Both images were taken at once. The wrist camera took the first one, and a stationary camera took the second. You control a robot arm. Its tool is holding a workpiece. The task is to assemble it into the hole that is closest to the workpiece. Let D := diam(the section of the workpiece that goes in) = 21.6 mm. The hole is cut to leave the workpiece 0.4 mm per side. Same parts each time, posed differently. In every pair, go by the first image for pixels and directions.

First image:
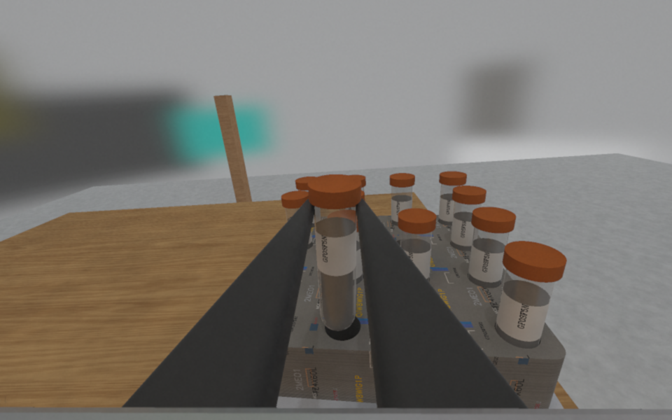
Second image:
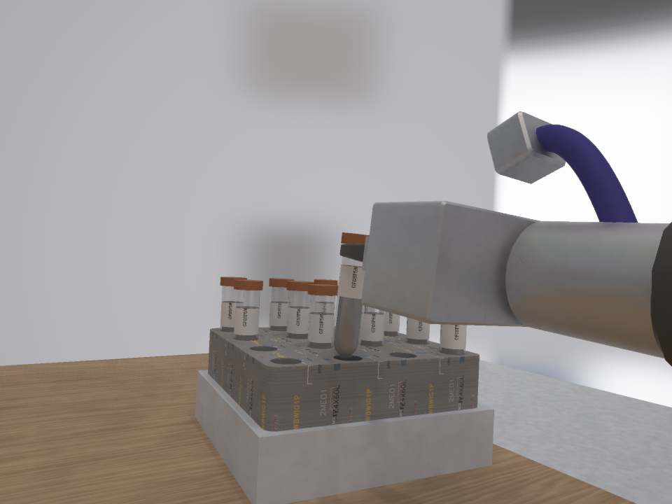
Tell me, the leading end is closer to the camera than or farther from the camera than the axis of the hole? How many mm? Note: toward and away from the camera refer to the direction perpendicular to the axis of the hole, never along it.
1.4 mm farther
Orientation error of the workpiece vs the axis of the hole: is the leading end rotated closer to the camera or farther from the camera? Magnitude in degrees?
4° farther
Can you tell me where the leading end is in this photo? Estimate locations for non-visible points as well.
[338, 324]

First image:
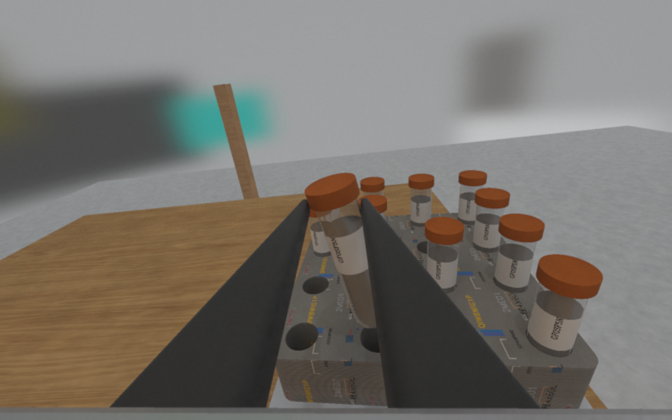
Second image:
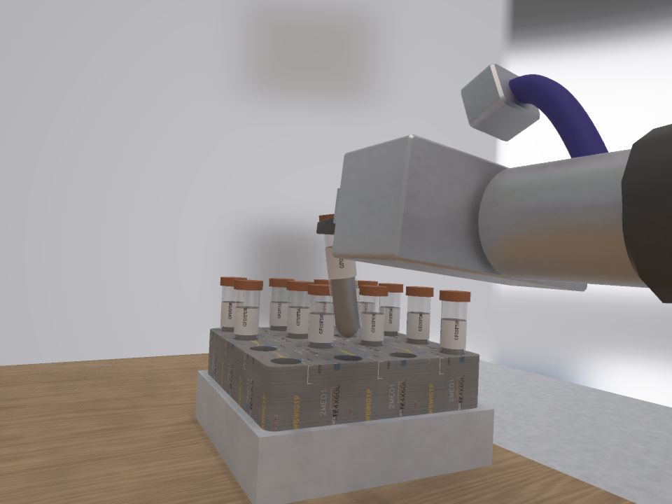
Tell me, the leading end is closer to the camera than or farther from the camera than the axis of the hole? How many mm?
1.7 mm closer
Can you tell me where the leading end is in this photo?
[374, 321]

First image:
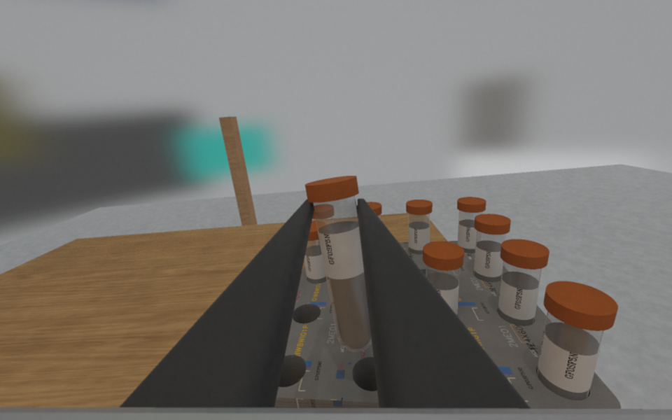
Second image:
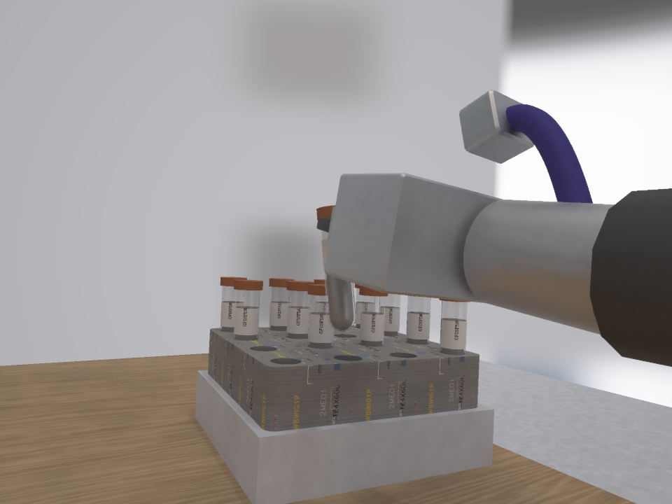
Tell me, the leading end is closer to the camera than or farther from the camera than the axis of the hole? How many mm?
0.5 mm closer
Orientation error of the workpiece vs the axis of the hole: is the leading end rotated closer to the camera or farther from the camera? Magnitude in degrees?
7° closer
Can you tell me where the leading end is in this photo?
[358, 346]

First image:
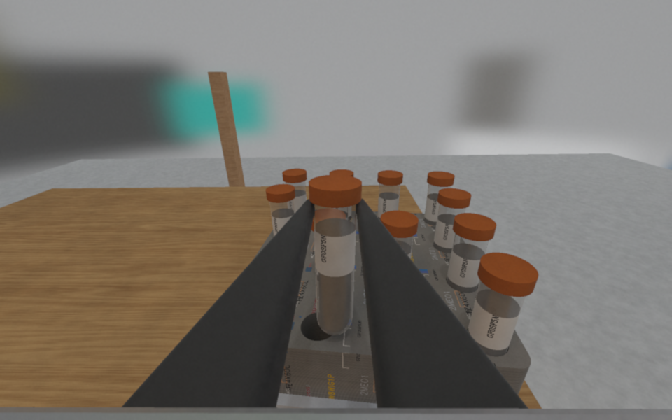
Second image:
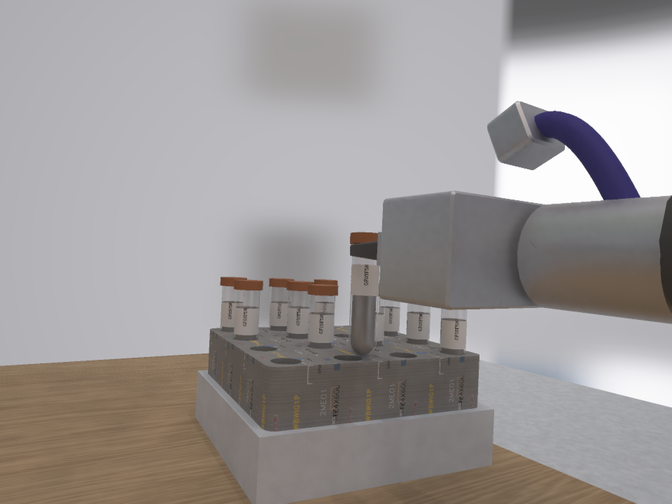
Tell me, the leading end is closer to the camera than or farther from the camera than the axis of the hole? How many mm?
4.5 mm closer
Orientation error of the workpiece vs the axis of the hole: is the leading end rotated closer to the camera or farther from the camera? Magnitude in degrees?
2° closer
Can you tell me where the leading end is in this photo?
[334, 328]

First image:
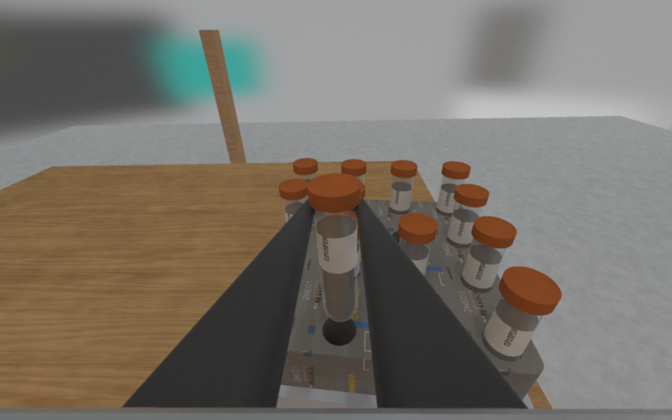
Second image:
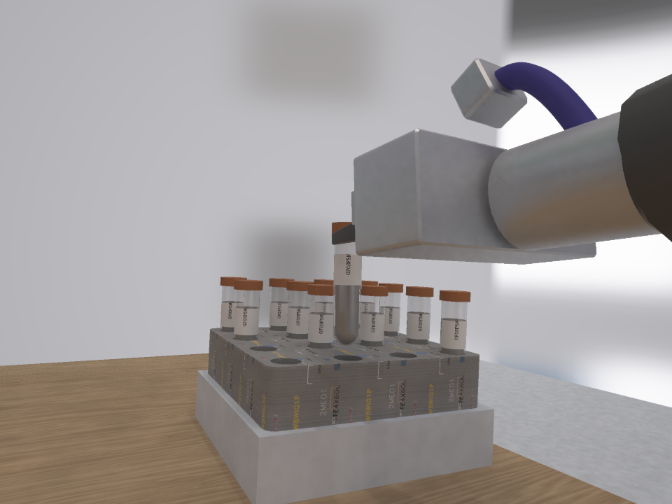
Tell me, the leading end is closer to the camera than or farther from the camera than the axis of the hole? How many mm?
4.7 mm farther
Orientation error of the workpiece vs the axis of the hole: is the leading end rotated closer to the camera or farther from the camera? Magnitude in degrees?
1° closer
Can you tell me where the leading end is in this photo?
[341, 314]

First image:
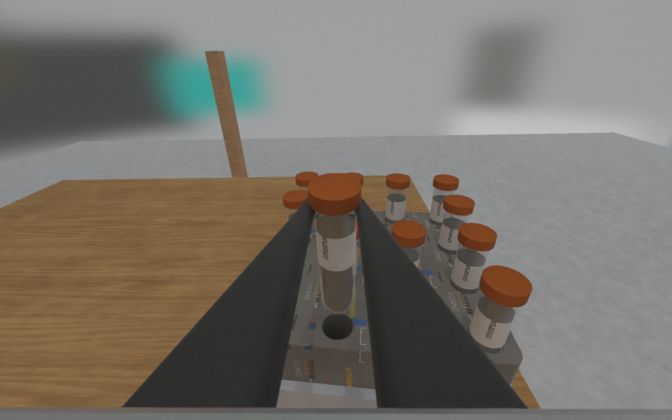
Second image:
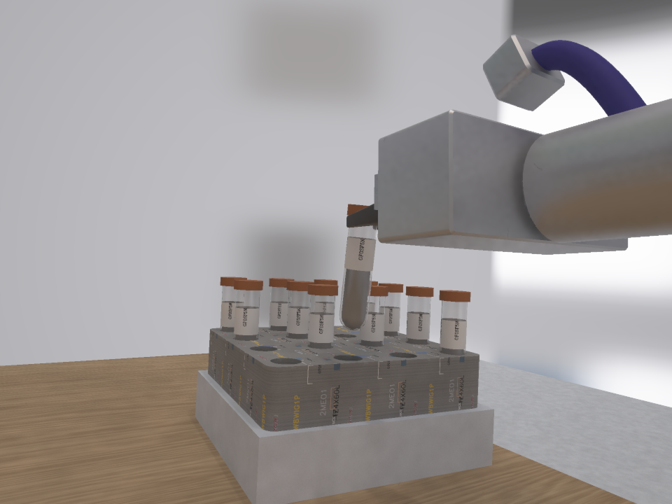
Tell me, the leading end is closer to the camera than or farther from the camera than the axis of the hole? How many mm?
2.0 mm closer
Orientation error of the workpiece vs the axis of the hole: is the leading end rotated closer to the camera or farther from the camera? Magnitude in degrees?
6° farther
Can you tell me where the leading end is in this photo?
[338, 306]
